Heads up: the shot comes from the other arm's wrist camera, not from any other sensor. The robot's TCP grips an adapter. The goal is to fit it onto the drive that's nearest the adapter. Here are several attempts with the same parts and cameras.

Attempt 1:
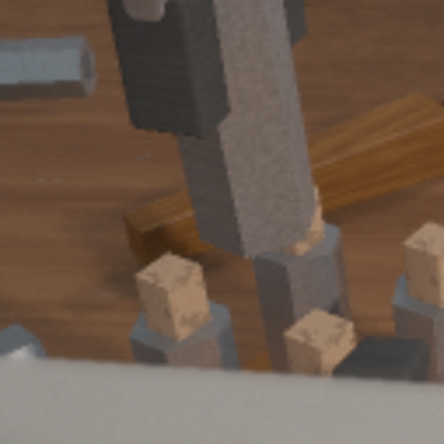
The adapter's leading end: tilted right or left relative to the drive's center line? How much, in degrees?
Right, 1 deg
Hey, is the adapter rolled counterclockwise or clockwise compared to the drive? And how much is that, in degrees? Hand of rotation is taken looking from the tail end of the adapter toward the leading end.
Clockwise, 1 deg
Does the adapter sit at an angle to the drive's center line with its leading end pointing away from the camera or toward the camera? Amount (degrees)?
Away, 2 deg
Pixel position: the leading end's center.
(259, 225)
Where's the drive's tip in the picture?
(318, 328)
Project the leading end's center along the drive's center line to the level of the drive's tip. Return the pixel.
(281, 351)
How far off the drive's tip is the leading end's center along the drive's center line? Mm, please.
27 mm

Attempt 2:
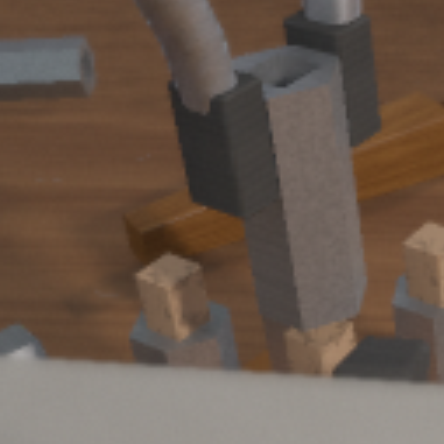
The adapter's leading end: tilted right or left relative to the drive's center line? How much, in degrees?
0 deg
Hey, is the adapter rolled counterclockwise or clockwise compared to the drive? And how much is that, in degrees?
0 deg
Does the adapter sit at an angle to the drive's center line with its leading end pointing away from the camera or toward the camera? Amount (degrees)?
0 deg
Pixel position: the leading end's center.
(314, 299)
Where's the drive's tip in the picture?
(318, 328)
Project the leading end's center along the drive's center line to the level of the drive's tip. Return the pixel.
(318, 328)
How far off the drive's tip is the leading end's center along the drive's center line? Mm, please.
6 mm

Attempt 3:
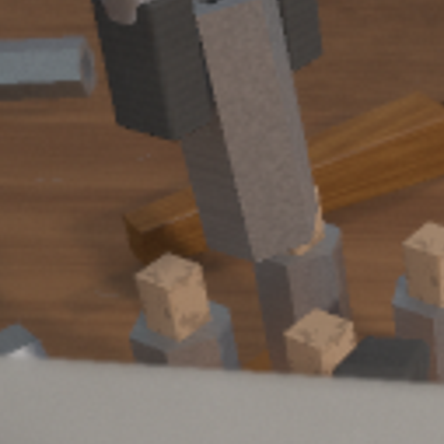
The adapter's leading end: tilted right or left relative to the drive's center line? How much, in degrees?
Right, 3 deg
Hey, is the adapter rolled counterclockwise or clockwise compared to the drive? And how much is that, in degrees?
Counterclockwise, 3 deg
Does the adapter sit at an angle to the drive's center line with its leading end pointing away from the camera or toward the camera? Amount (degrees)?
Away, 2 deg
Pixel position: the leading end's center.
(264, 229)
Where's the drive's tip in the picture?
(318, 328)
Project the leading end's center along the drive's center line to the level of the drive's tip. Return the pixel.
(282, 335)
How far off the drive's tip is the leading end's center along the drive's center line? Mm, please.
23 mm
